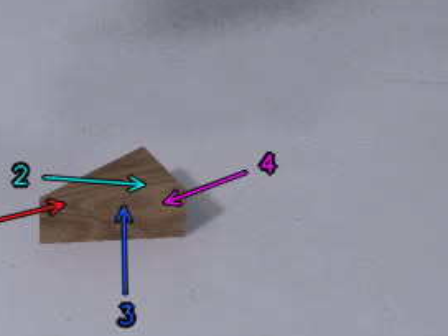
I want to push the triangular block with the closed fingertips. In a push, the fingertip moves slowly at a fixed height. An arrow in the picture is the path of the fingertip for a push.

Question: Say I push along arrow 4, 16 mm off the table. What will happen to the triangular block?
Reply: It slides, and turns clockwise by about 20° (seen from above).
